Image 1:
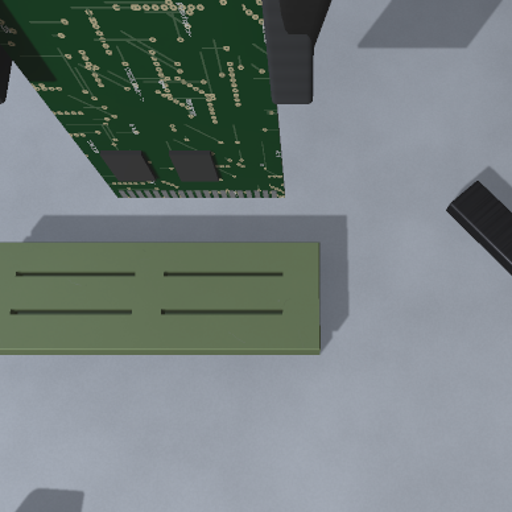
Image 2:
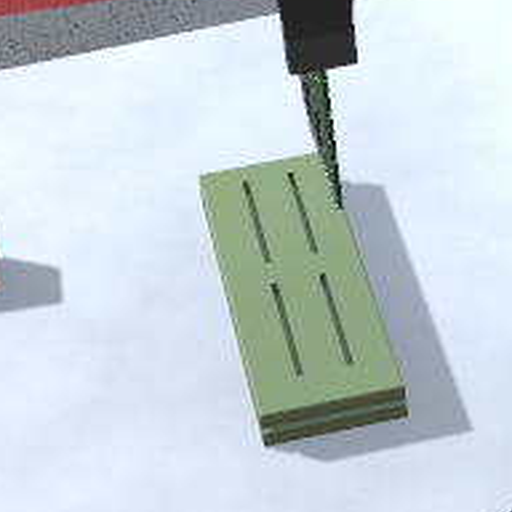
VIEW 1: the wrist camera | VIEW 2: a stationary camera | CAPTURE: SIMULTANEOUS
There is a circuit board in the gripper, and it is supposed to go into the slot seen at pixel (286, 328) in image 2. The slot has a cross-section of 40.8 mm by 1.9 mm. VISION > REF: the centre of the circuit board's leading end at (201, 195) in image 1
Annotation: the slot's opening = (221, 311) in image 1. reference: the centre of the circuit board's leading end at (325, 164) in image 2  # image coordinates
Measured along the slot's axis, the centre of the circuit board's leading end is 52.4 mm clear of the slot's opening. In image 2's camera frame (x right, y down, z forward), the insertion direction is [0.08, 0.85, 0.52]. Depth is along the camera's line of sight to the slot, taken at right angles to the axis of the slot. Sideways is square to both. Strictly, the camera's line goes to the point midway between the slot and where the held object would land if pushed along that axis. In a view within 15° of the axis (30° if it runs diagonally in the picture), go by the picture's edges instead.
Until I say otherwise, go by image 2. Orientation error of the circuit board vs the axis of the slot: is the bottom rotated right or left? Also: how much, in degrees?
0.0°
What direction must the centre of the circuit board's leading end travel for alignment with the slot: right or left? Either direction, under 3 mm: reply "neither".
Left
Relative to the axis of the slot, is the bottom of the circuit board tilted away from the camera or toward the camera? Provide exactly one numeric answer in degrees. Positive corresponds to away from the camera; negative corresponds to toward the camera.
0.0
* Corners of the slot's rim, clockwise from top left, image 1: (161, 309), (282, 309), (282, 314), (160, 314)
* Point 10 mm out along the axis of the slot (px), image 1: (216, 303)
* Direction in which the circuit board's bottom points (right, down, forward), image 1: [0.00, 0.25, 0.97]
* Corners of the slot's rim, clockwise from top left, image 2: (270, 284), (277, 282), (303, 375), (296, 376)
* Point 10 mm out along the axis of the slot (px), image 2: (282, 299)
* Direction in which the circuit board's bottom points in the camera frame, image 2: [0.08, 0.85, 0.52]
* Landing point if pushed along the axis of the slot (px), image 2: (345, 323)
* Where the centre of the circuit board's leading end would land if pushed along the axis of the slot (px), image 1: (232, 268)
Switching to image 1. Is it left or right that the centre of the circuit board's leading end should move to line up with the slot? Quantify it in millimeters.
Left, 9.9 mm
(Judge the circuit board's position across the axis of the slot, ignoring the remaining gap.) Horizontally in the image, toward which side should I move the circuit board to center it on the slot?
The left.
